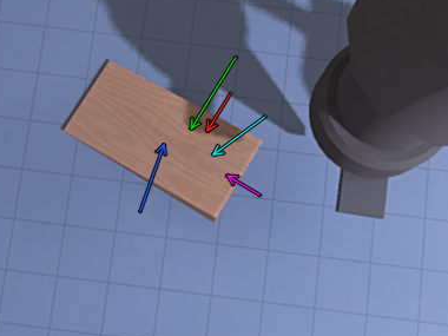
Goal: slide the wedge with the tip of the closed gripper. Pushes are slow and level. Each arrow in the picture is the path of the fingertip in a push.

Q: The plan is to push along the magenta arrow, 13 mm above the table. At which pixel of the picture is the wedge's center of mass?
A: (180, 149)

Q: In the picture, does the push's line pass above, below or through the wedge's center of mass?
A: Through it

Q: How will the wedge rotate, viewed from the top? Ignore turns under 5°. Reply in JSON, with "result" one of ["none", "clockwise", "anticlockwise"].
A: {"result": "none"}
